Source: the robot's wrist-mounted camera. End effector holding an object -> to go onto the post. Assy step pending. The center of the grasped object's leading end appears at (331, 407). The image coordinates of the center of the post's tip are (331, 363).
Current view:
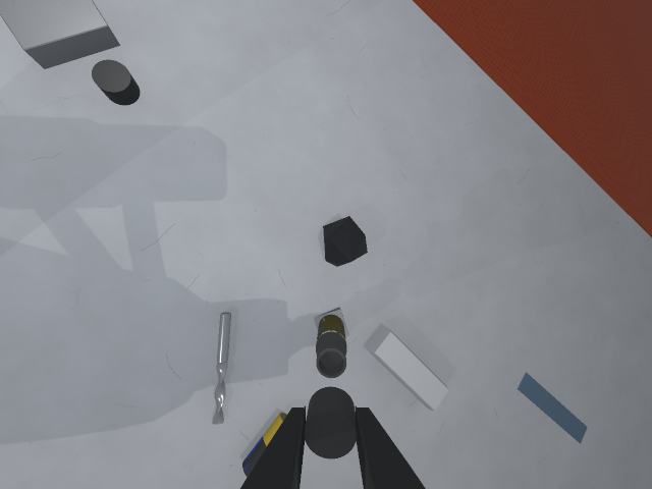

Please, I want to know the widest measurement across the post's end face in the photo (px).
29 px
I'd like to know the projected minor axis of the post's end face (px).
29 px
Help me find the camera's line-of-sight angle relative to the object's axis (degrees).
38 deg
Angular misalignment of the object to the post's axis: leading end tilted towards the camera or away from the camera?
Towards
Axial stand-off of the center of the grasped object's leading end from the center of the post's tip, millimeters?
37.3 mm
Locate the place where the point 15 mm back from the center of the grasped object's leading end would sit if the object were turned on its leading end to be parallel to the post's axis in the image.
(331, 426)
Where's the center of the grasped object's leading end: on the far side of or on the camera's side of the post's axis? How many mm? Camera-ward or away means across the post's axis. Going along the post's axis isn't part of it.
Far side, 8.5 mm
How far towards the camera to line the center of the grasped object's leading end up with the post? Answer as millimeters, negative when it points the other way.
8.5
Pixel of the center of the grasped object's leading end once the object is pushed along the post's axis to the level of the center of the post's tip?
(331, 374)
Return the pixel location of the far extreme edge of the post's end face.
(331, 377)
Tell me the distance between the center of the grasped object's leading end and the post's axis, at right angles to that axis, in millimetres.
8.5 mm
